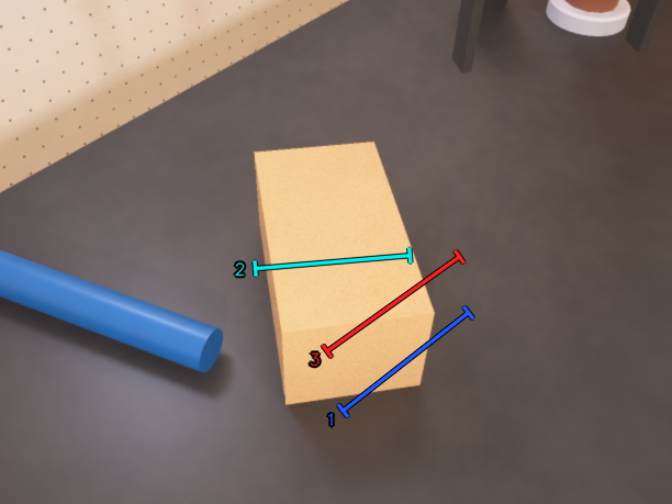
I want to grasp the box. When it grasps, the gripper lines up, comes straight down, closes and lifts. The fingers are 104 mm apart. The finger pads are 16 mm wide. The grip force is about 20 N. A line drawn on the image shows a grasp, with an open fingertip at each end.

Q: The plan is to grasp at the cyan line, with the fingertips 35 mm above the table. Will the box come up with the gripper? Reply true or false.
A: true
